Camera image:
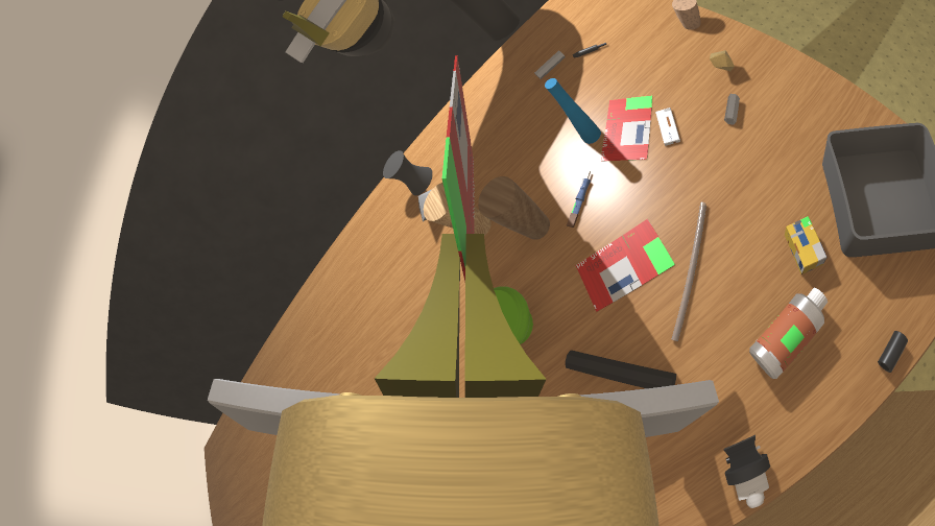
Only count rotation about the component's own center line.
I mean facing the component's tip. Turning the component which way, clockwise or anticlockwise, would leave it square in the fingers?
Anticlockwise
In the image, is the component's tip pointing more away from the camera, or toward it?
Away
